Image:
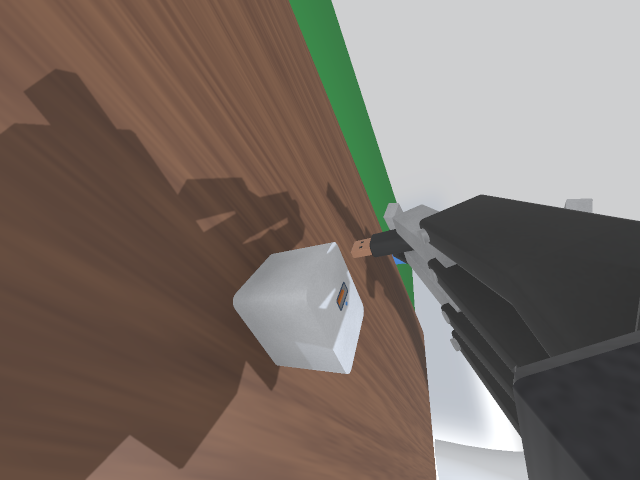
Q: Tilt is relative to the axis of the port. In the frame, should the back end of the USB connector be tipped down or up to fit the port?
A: down

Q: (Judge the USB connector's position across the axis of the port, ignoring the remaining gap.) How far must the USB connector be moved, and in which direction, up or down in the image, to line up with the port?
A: 23.8 mm down

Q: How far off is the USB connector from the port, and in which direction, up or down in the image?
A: 23.8 mm up

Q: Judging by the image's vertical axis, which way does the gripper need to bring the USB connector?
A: Down

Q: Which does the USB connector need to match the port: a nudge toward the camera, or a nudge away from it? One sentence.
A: It needs a nudge toward the camera.
